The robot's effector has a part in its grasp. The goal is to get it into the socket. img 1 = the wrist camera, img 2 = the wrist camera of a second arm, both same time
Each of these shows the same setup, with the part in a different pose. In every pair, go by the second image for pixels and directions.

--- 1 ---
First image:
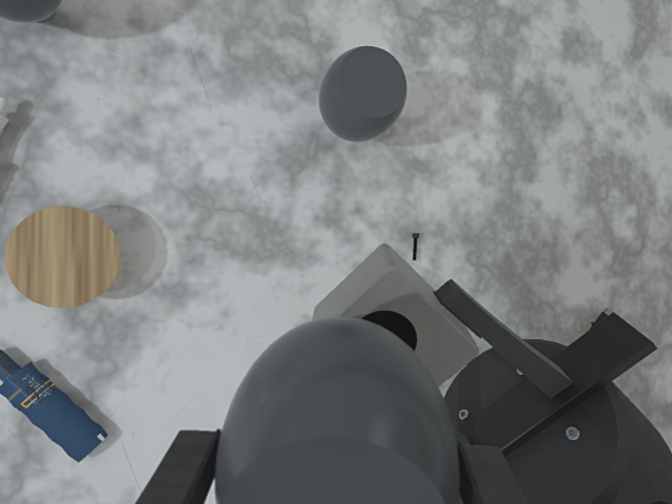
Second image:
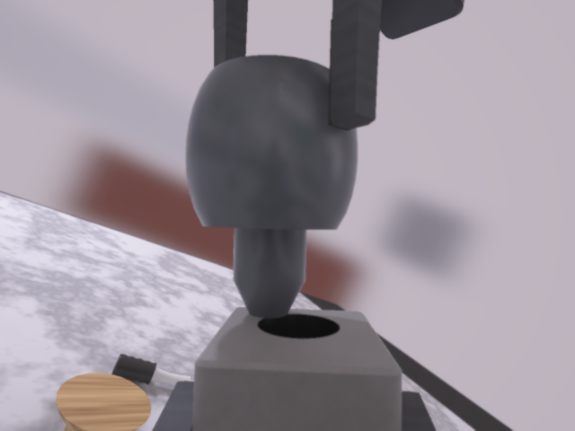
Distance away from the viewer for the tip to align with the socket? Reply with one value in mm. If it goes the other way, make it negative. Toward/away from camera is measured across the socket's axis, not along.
-9.8
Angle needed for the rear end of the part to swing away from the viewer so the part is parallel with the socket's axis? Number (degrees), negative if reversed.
0
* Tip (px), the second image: (268, 312)
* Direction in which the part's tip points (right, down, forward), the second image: [-0.03, 1.00, -0.02]

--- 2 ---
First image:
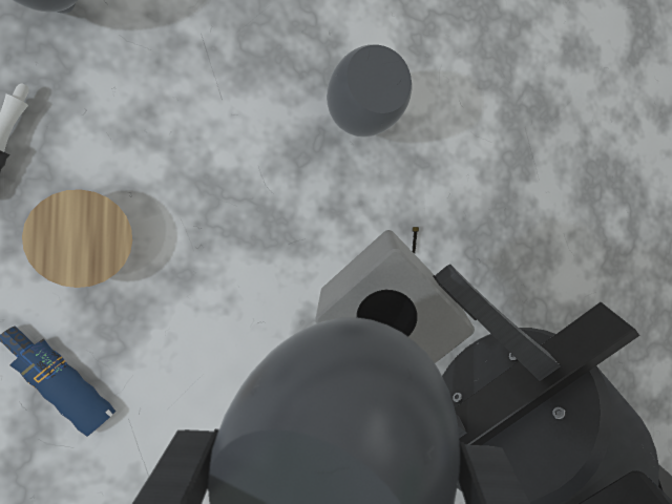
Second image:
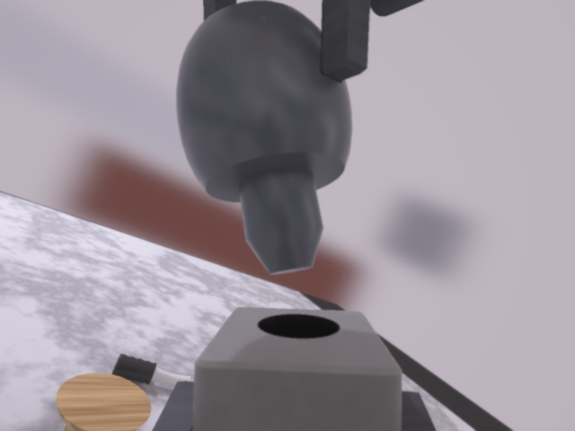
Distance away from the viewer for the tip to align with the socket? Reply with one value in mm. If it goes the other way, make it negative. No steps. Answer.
-0.2
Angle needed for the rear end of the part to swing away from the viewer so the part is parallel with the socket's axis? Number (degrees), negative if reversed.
-12
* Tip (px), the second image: (291, 270)
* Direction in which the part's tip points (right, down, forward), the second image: [0.16, 0.96, -0.22]
